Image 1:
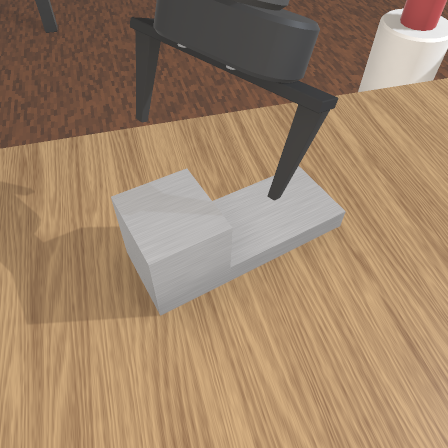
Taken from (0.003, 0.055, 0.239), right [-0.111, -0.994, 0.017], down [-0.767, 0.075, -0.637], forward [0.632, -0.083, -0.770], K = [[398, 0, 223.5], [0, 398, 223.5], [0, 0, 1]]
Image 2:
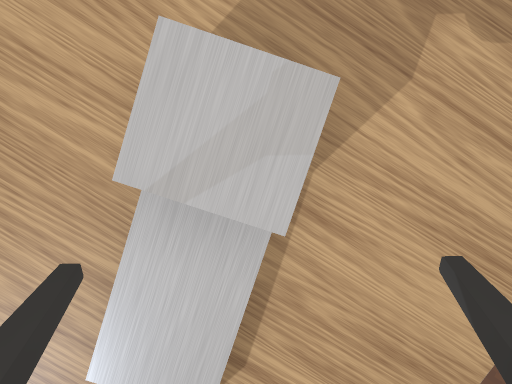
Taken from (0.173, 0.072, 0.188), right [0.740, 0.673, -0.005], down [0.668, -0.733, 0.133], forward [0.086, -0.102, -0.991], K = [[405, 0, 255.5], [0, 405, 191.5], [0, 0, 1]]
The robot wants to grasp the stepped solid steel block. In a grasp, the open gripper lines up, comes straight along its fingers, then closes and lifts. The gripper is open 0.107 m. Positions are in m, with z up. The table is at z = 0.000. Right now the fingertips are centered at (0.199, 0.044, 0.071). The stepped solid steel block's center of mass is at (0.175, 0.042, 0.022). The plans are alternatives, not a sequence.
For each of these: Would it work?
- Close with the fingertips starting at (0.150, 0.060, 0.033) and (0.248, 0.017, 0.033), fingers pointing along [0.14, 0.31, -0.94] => No.
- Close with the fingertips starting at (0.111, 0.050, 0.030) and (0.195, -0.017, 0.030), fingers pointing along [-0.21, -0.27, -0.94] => No.
